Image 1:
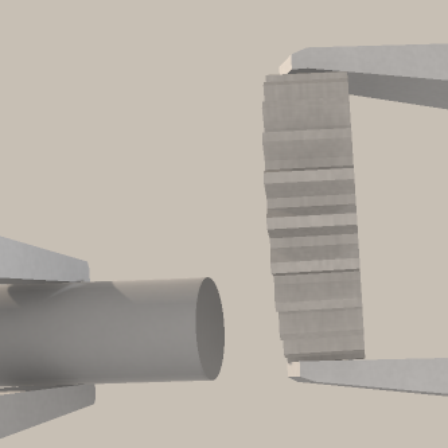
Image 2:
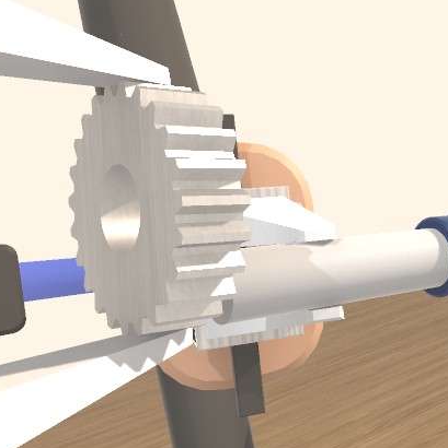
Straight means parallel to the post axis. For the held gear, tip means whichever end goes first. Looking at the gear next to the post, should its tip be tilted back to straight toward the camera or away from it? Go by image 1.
Its tip should be tilted back away from the camera.
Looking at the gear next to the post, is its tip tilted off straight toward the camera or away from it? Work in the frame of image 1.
Its tip is tilted off toward the camera.
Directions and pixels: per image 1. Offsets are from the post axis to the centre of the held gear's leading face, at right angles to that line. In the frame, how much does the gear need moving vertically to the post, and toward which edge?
13.2 mm, toward the bottom edge
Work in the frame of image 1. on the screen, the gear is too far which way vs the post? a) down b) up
b
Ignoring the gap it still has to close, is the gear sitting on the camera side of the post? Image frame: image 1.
No
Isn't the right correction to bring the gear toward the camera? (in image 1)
Yes
